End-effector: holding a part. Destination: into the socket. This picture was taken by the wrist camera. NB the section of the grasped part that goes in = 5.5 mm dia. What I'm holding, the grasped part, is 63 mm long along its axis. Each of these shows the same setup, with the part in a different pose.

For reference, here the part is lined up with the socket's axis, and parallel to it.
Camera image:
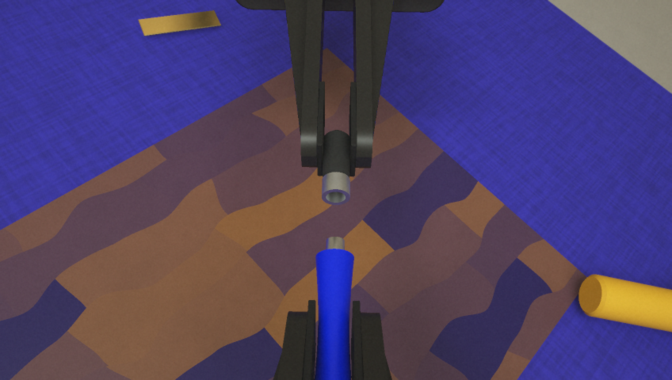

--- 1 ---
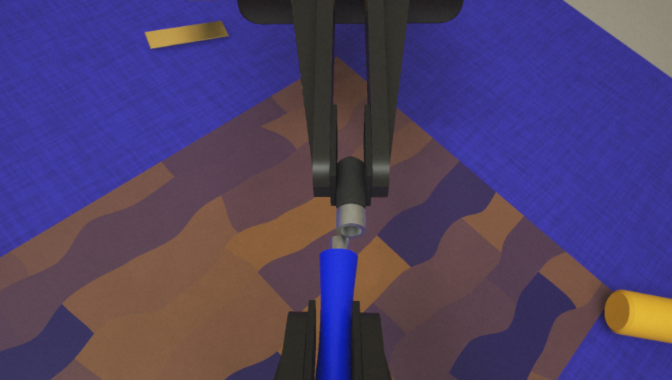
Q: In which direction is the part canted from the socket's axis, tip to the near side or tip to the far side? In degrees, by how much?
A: near side, 2.4 degrees
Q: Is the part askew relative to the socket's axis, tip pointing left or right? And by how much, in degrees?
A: right, 1.7 degrees
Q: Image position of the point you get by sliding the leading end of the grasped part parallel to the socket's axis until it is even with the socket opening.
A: [339, 235]

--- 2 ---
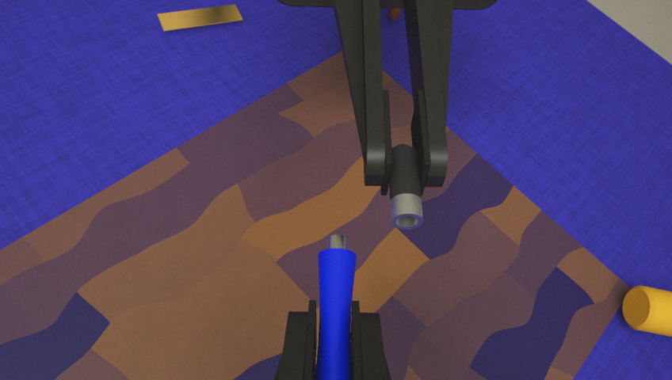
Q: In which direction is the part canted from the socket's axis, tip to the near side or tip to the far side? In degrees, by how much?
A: near side, 3.1 degrees
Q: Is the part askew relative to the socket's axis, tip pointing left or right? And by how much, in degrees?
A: right, 1.1 degrees
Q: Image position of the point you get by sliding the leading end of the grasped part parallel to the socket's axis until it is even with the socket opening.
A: [337, 235]

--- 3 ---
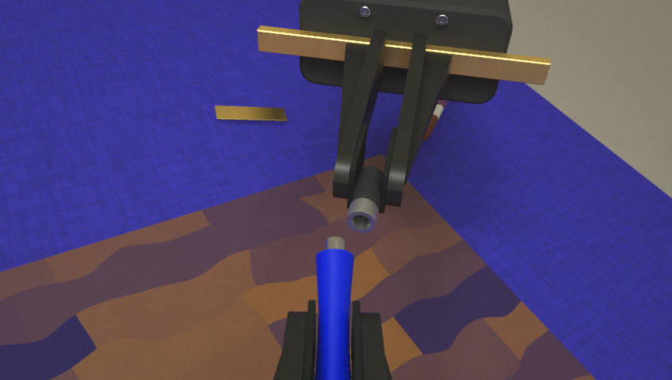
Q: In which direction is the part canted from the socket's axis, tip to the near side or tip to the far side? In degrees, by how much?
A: near side, 14.5 degrees
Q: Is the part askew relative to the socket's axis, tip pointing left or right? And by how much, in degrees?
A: left, 12.0 degrees
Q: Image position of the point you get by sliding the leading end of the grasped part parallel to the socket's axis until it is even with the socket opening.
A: [341, 218]

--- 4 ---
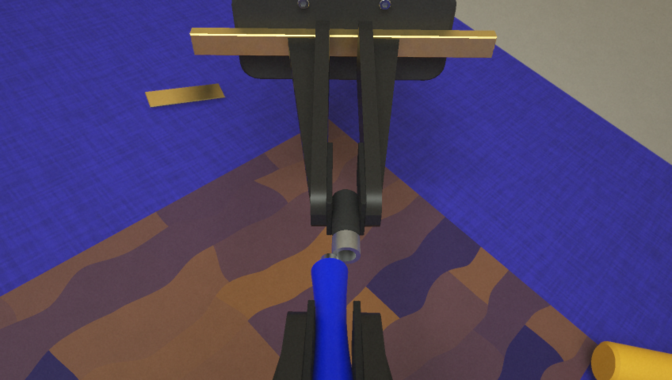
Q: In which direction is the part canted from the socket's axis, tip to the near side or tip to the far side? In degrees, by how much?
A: far side, 14.6 degrees
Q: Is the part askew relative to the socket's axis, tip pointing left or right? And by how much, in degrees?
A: left, 1.9 degrees
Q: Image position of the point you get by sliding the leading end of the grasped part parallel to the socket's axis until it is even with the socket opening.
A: [329, 257]

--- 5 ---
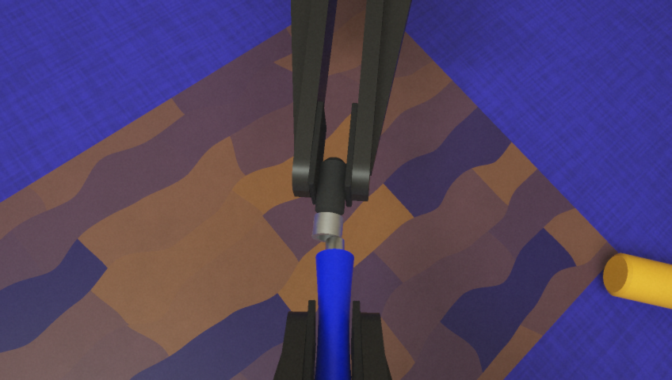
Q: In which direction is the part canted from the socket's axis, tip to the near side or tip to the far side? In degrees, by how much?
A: far side, 11.8 degrees
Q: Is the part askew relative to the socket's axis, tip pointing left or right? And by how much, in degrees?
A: left, 3.9 degrees
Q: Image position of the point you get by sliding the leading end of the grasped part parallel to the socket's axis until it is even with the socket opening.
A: [335, 238]
